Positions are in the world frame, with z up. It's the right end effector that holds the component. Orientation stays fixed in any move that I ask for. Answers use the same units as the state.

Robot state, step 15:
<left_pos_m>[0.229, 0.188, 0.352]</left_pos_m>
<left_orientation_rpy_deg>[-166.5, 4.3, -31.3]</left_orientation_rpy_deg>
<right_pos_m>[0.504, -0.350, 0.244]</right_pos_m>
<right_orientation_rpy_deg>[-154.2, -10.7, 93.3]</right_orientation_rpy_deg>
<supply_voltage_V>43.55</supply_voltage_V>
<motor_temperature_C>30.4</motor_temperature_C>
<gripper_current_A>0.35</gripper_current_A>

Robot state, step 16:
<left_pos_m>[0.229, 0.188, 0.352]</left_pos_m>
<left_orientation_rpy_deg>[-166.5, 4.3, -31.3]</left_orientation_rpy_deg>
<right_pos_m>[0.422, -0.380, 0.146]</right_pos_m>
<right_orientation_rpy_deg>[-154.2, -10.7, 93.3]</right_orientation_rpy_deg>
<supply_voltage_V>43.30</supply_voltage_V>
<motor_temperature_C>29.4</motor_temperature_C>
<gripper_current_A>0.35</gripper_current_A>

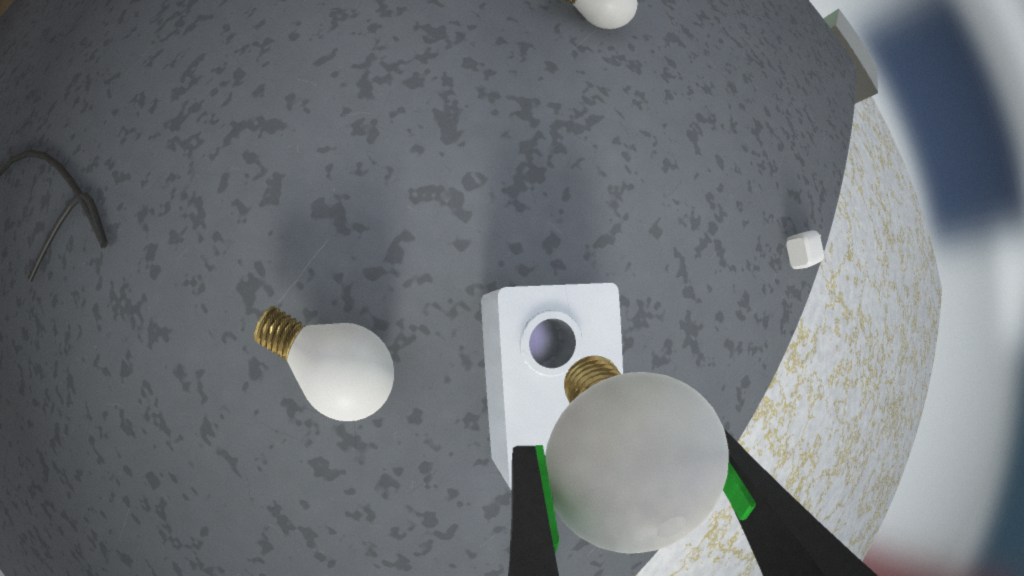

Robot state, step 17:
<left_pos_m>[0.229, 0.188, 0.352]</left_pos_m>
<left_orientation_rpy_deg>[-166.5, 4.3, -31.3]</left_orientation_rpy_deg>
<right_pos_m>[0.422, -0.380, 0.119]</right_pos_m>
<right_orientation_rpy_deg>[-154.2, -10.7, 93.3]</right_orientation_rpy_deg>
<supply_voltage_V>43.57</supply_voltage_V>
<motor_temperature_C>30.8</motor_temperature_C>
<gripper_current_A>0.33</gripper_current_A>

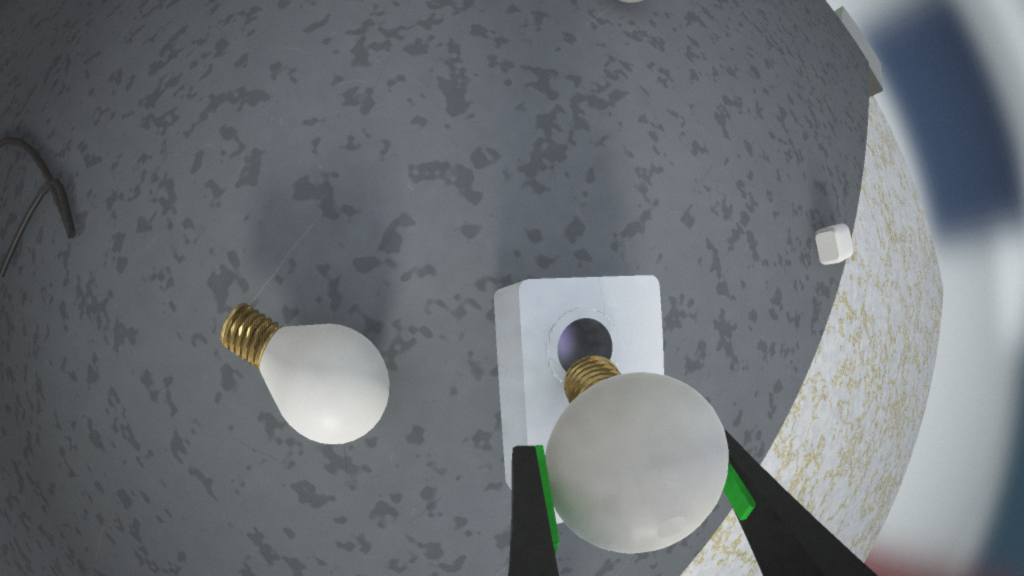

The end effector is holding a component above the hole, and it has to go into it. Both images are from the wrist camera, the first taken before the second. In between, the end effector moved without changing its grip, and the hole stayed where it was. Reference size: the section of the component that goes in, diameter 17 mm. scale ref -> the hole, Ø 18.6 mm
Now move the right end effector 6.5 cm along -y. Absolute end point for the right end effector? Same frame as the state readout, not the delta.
[0.422, -0.445, 0.119]
